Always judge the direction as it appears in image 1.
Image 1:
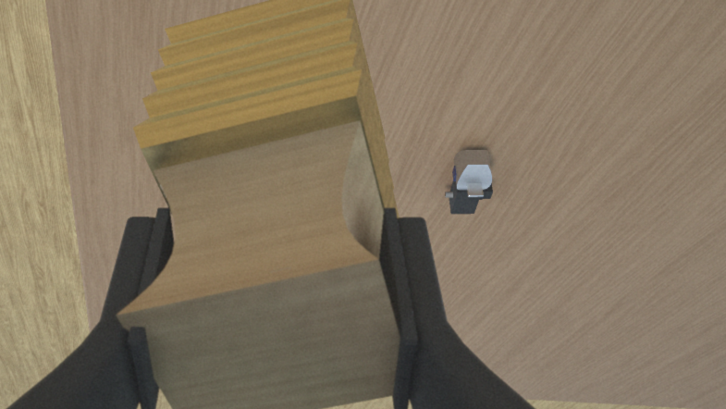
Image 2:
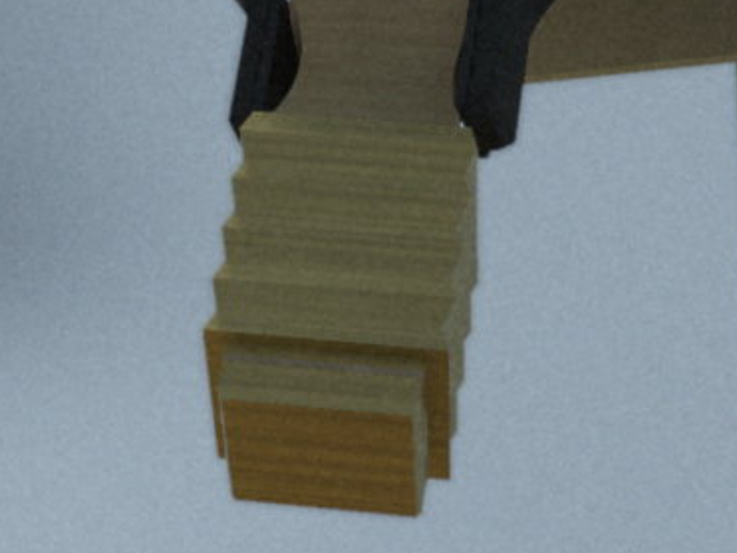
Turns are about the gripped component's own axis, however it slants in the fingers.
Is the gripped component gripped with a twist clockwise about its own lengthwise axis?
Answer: No
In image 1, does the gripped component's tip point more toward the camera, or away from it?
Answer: Away
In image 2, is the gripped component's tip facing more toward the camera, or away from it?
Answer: Toward
